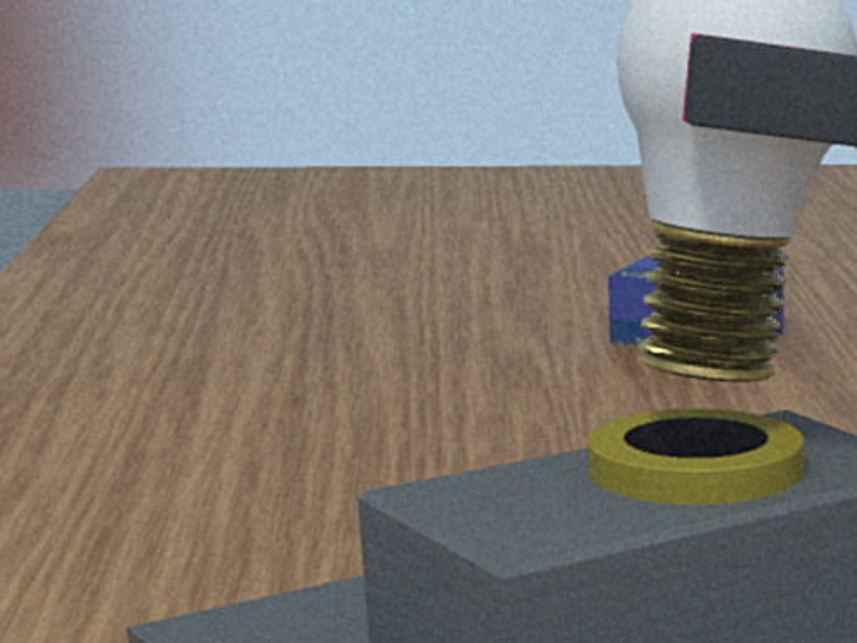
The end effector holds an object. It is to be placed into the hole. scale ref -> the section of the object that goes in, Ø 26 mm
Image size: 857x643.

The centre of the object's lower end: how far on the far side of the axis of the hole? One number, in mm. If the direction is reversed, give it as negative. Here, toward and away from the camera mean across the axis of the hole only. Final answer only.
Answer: +5.7
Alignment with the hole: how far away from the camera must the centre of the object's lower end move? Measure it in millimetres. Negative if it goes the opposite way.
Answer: -5.7
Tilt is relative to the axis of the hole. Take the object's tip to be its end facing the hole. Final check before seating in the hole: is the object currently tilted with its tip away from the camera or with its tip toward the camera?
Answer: It is tilted with its tip 4° toward the camera.
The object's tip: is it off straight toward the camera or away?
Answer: Toward, by 4°.
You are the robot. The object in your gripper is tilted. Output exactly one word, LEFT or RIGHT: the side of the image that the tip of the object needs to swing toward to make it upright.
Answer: RIGHT
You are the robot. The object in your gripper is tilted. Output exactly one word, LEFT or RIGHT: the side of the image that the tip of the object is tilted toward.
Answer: LEFT
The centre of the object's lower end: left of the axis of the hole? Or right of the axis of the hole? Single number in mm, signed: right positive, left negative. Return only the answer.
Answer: +2.0
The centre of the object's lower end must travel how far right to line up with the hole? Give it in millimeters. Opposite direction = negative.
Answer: -2.0
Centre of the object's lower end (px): [706, 368]
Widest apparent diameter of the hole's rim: 145 px
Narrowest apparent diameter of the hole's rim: 41 px
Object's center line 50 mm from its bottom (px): [736, 86]
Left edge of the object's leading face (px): [642, 360]
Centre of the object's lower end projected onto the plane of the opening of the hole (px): [707, 428]
